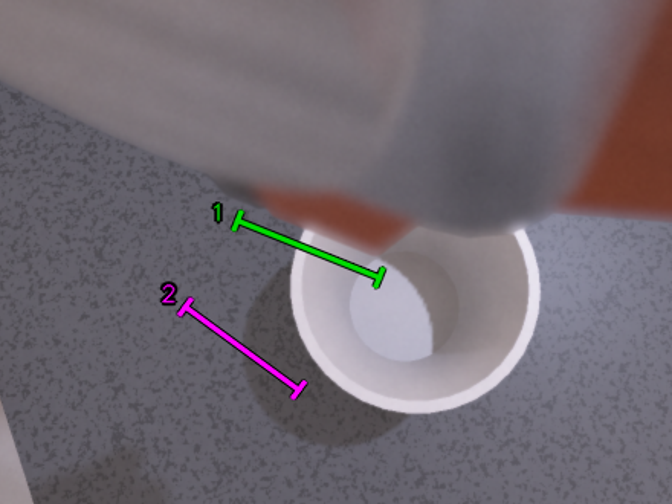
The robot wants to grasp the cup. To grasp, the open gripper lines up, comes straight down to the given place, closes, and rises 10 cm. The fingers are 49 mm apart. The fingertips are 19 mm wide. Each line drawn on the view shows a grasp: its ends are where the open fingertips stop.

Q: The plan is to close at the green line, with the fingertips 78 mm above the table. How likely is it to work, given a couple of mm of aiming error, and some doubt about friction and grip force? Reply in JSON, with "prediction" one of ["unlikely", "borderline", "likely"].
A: {"prediction": "unlikely"}
